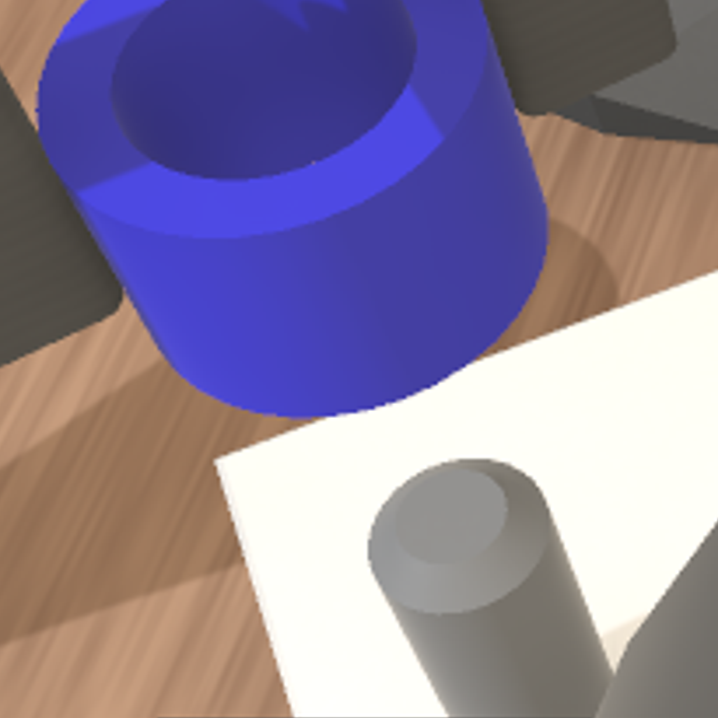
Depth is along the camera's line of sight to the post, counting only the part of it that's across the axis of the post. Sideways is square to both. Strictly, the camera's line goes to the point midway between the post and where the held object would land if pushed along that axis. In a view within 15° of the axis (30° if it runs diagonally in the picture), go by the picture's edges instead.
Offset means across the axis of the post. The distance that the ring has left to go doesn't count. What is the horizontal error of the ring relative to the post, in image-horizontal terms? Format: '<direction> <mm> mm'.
right 0.7 mm

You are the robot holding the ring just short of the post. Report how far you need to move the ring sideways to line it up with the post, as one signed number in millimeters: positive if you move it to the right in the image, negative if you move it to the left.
-0.7 mm
